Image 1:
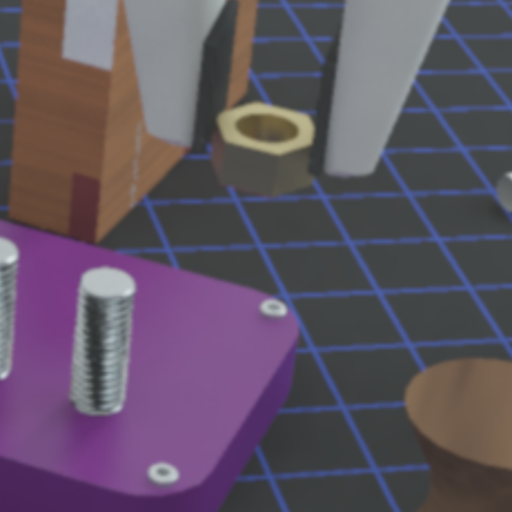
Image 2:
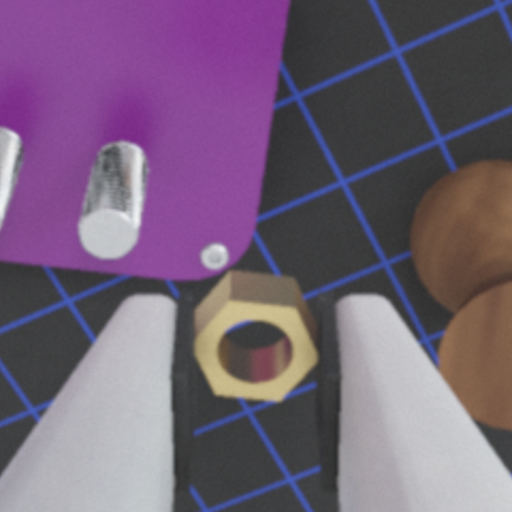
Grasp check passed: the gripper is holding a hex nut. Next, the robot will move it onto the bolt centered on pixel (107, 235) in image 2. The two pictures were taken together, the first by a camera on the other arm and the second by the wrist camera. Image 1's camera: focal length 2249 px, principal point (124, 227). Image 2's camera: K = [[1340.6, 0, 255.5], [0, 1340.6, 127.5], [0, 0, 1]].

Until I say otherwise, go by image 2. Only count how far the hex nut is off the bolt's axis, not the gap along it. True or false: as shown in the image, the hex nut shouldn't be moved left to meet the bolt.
False
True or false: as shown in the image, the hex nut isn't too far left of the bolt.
True
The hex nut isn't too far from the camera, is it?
No, it isn't.
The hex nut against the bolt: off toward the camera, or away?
toward the camera
